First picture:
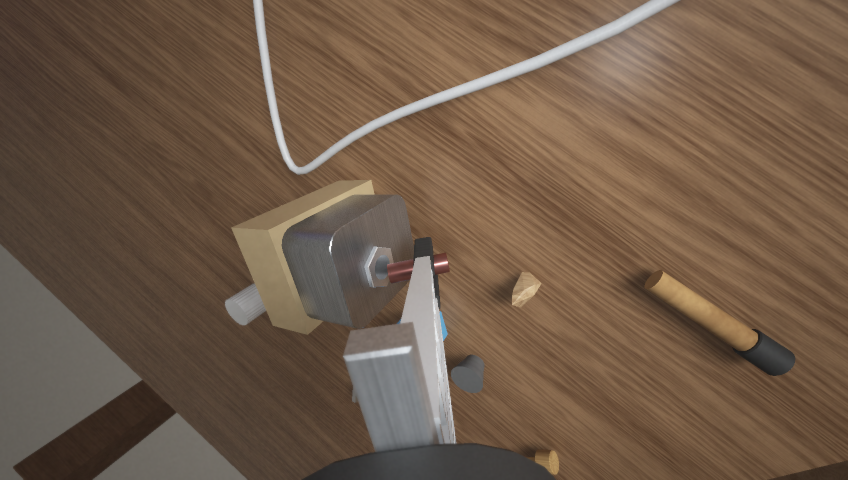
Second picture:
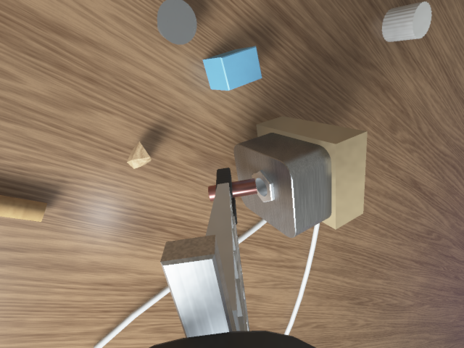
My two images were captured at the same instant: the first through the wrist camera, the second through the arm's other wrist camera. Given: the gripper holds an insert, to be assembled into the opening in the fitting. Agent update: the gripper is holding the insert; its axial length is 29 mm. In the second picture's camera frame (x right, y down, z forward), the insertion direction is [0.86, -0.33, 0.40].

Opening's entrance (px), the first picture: [382, 267]
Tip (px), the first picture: [389, 273]
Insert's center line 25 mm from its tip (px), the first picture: [440, 263]
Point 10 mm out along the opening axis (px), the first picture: [399, 269]
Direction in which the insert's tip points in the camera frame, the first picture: [-0.98, 0.20, 0.02]
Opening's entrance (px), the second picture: [261, 187]
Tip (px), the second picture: [256, 185]
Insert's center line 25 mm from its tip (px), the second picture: [215, 192]
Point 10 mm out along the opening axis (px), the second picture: [247, 193]
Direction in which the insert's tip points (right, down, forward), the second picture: [0.98, -0.17, -0.08]
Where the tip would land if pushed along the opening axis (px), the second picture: [261, 183]
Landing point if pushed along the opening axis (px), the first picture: [382, 272]
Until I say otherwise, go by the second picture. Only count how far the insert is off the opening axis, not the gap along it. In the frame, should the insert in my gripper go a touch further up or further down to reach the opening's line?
down
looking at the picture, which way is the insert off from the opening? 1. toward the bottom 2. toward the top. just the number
2
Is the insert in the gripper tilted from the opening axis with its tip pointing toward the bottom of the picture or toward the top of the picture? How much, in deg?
Down, 14 degrees
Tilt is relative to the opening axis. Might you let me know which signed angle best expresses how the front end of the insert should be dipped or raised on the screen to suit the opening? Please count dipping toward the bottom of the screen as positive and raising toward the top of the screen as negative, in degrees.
-14°
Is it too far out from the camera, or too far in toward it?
Too far in toward the camera, 2 mm.
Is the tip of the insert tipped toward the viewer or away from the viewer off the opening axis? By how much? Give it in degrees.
Toward, 27 degrees
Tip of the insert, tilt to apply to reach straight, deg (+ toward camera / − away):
-27°
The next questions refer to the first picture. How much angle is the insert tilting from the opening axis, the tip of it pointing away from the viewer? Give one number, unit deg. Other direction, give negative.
-25
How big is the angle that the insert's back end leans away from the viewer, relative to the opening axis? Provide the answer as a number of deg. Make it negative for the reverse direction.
25
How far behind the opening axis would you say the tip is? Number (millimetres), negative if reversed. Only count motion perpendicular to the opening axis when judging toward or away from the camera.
1
